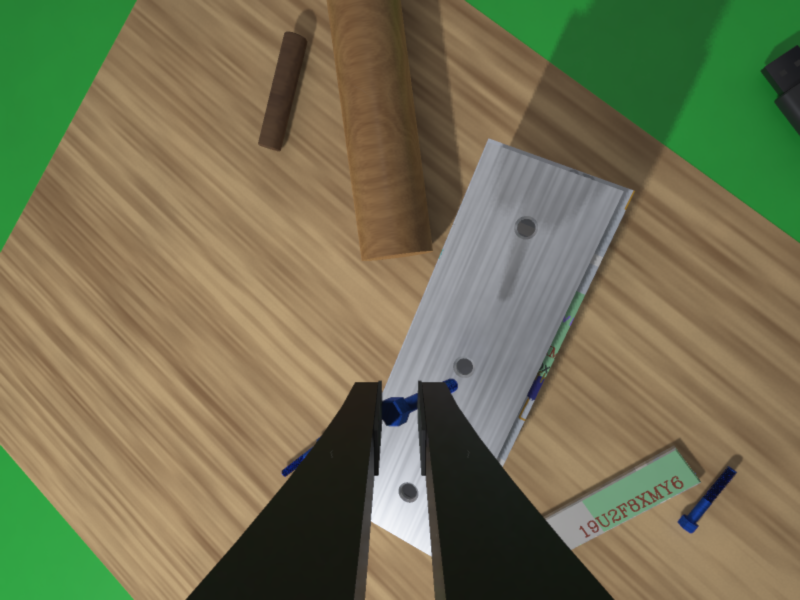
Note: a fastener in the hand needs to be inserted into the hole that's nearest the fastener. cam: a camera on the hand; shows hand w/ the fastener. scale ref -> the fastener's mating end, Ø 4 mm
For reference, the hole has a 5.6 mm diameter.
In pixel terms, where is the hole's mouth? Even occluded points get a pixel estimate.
(464, 367)
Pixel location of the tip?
(452, 384)
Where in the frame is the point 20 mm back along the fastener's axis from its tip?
(414, 402)
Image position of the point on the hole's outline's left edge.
(455, 366)
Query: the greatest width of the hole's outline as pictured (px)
17
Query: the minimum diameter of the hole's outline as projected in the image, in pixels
16
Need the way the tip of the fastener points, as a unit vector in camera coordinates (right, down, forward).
[0.57, -0.09, 0.82]
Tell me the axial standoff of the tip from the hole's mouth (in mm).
20
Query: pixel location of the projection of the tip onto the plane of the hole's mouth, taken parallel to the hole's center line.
(464, 370)
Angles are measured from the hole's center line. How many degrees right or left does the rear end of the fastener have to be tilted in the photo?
18° right.
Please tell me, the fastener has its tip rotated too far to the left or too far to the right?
Too far to the right.
